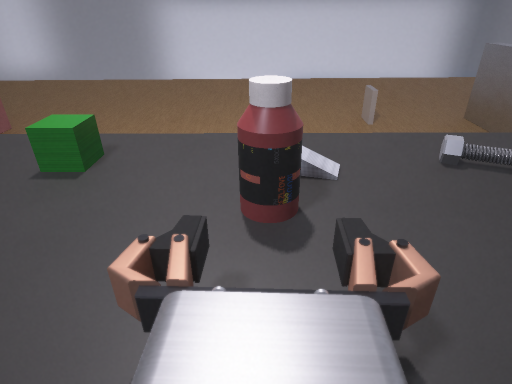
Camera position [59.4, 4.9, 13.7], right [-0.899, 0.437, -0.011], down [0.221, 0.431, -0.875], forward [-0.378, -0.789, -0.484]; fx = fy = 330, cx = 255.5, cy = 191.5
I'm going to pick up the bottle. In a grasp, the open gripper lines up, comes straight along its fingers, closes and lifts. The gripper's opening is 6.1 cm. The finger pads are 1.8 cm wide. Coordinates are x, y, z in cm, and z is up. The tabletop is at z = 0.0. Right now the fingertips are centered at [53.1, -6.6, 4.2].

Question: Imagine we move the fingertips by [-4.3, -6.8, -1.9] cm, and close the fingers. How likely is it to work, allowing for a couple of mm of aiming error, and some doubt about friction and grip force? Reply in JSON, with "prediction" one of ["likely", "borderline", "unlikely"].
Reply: {"prediction": "borderline"}

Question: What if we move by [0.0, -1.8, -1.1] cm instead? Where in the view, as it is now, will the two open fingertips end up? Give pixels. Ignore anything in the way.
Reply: [199, 230] and [311, 232]

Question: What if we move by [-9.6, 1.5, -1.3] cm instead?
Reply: [375, 219] and [483, 221]

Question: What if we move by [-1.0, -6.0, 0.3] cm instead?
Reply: [193, 174] and [288, 175]

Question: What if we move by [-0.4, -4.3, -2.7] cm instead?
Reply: [195, 228] and [291, 229]

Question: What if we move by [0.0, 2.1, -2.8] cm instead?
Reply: [227, 301] and [356, 305]

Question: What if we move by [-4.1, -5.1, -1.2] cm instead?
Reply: [242, 189] and [333, 190]
